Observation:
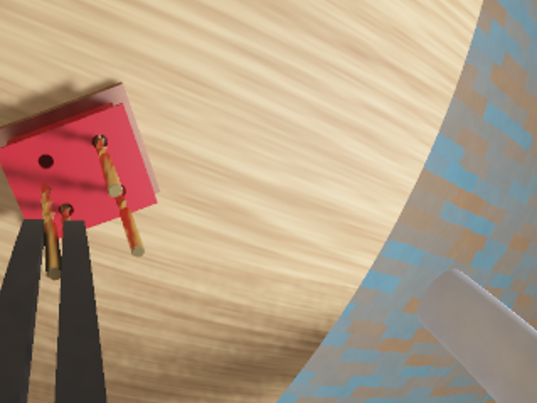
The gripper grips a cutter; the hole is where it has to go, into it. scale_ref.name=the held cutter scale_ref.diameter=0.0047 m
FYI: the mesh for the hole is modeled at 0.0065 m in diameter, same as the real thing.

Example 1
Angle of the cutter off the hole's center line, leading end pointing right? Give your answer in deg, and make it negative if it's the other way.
-2.5
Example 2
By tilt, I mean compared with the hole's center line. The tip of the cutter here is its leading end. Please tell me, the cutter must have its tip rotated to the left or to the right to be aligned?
To the right.
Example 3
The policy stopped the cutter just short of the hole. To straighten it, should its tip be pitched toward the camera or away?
Its tip should be pitched toward the camera.
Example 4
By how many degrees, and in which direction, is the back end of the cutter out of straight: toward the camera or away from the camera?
2.8°, toward the camera
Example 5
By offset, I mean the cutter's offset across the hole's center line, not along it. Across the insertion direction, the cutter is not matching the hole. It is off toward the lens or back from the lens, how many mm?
Back from the lens, 8.4 mm.
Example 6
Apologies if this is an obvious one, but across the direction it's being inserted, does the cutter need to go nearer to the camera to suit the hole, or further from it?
nearer
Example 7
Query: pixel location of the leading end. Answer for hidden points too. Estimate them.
(46, 188)
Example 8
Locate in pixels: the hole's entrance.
(45, 161)
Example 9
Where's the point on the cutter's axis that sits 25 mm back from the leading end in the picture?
(48, 211)
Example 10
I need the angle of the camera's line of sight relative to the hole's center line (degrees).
19.7
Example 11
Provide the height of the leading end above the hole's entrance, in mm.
8.4
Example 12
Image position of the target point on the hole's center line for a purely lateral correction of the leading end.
(45, 168)
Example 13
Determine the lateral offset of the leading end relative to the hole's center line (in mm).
8.5
